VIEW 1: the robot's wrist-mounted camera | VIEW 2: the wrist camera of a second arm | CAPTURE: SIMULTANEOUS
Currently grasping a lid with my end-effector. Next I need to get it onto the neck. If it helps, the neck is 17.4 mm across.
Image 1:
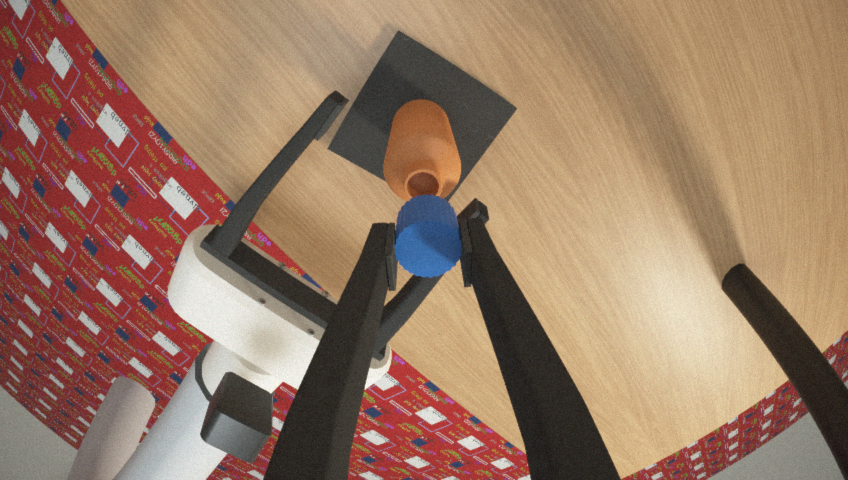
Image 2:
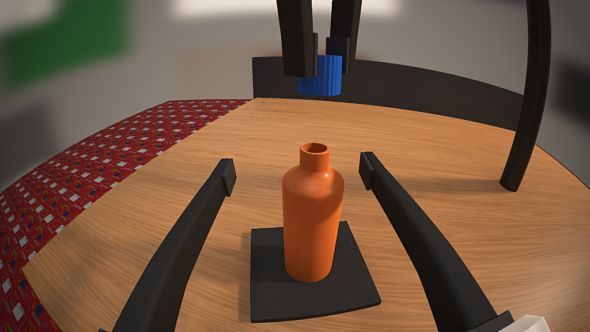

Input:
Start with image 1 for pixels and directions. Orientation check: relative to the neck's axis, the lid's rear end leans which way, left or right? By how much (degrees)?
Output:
0.0°
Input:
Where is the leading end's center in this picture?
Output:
(426, 221)
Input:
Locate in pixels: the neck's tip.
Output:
(422, 186)
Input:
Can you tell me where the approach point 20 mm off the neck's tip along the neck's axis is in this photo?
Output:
(423, 206)
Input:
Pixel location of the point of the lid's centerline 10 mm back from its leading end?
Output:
(427, 235)
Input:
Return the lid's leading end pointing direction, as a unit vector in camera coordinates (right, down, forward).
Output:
[-0.02, -0.52, 0.85]
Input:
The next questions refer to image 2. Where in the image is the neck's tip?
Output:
(314, 147)
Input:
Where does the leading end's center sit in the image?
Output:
(318, 91)
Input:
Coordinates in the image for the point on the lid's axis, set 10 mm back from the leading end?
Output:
(319, 73)
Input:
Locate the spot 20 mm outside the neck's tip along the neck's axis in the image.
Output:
(316, 113)
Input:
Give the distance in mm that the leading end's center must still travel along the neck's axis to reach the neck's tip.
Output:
31.9 mm
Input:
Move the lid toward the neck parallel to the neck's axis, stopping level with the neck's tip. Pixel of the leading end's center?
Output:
(316, 147)
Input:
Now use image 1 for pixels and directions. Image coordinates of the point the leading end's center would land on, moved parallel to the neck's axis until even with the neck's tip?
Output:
(425, 187)
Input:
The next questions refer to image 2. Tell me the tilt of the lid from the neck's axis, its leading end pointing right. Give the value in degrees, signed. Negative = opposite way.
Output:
0.0
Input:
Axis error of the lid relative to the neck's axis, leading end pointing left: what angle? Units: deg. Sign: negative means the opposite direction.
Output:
0.0
